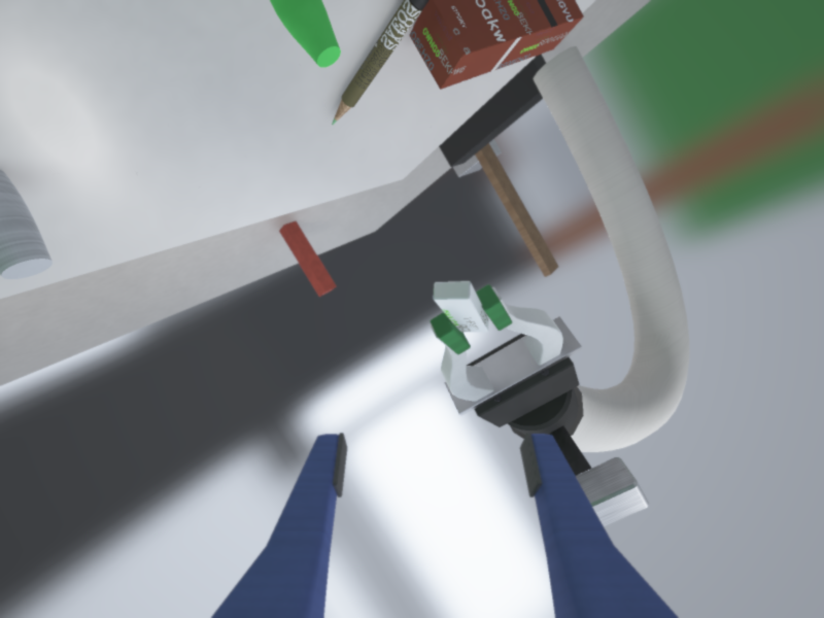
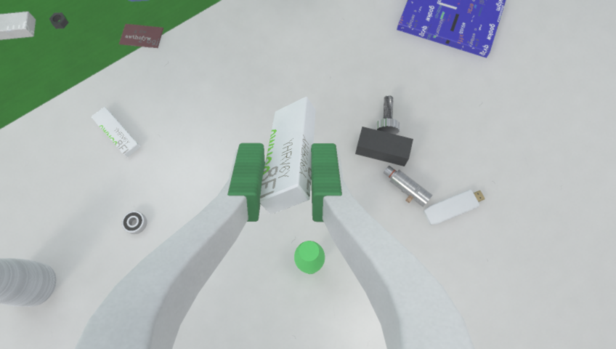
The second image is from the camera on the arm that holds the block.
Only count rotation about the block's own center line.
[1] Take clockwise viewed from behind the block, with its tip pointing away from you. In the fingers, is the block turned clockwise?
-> no
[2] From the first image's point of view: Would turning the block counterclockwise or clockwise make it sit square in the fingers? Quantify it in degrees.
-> 31° counterclockwise
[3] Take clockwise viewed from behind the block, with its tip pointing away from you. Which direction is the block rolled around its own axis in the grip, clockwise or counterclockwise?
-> counterclockwise
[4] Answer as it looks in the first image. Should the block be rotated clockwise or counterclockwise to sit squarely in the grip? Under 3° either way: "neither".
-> counterclockwise
